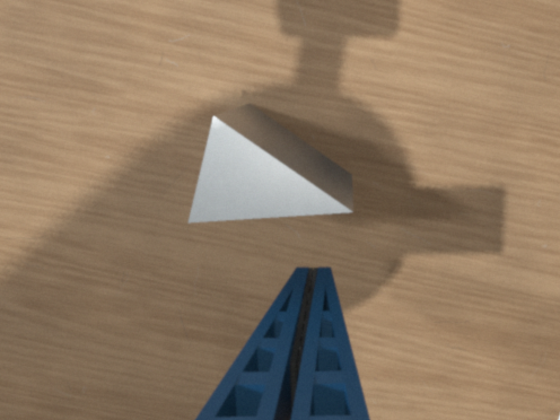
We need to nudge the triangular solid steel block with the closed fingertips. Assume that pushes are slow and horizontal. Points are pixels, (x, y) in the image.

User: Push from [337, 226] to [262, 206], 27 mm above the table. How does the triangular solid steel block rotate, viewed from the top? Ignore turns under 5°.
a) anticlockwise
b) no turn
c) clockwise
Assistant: b
